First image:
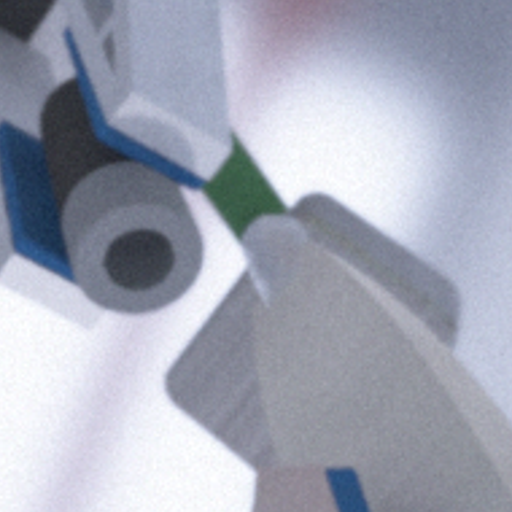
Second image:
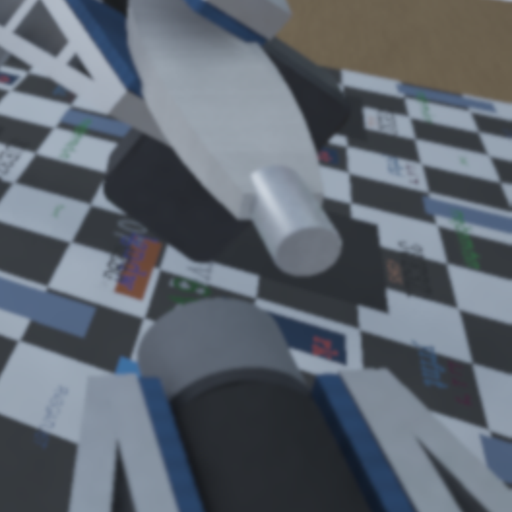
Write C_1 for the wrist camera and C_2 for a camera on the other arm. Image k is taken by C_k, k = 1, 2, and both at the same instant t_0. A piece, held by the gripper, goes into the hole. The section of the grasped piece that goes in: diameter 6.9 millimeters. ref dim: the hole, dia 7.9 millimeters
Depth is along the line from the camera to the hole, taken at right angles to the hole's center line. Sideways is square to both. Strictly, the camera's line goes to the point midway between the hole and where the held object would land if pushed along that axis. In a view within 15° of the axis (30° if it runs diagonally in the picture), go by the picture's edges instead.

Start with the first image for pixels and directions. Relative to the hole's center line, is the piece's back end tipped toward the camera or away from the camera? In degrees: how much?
Toward, 3°
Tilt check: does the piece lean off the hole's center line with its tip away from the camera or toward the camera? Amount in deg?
Away, 3°
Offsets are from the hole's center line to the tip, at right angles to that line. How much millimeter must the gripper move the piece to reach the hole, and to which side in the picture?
13.7 mm to the left
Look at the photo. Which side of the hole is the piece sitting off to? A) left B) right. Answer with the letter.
B
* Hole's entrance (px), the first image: (139, 260)
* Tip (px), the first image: (272, 243)
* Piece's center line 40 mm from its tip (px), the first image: (418, 505)
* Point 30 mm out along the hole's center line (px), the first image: (202, 447)
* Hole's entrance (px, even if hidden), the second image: (206, 346)
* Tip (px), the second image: (308, 251)
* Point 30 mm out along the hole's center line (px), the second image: (138, 173)
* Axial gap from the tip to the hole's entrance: 5.1 mm
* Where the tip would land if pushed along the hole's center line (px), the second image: (329, 286)
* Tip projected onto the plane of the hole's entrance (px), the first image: (258, 218)
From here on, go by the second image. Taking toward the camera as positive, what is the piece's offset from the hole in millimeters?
2.1 mm
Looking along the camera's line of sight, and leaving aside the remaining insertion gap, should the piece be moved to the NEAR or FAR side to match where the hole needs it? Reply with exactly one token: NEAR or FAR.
FAR
